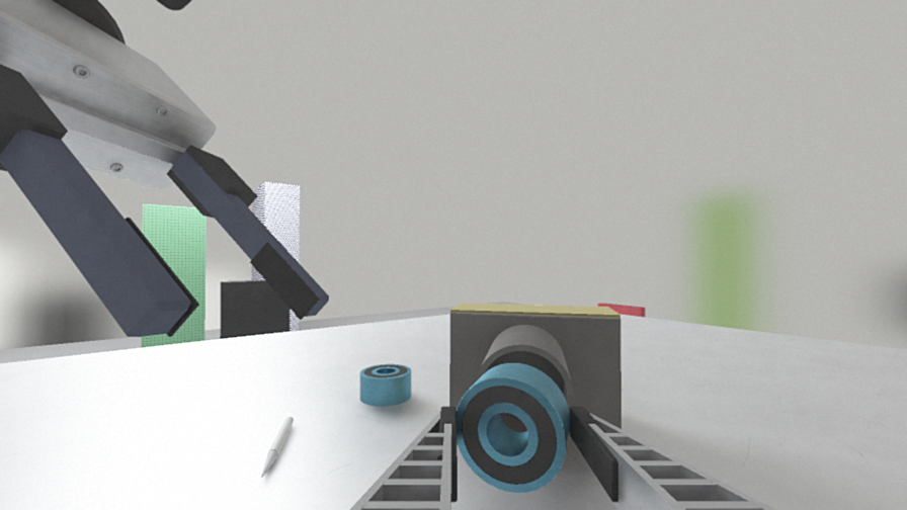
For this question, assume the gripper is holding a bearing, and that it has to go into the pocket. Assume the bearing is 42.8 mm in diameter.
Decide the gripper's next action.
Swing the bearing's tail end 8 degrees to the right, pivoting on its leading end. Shift the bearing 1 mm to the right and 2 mm away from the viewer. Then guide it straight in.
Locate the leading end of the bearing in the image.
[517, 413]
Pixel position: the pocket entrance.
[523, 393]
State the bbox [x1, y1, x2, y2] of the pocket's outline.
[481, 351, 567, 436]
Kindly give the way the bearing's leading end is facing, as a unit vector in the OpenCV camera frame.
[0.36, 0.02, 0.93]
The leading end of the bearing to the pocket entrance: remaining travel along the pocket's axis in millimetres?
30 mm
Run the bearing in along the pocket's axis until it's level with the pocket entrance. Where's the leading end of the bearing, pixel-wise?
[520, 389]
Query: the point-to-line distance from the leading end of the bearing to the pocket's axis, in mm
3 mm
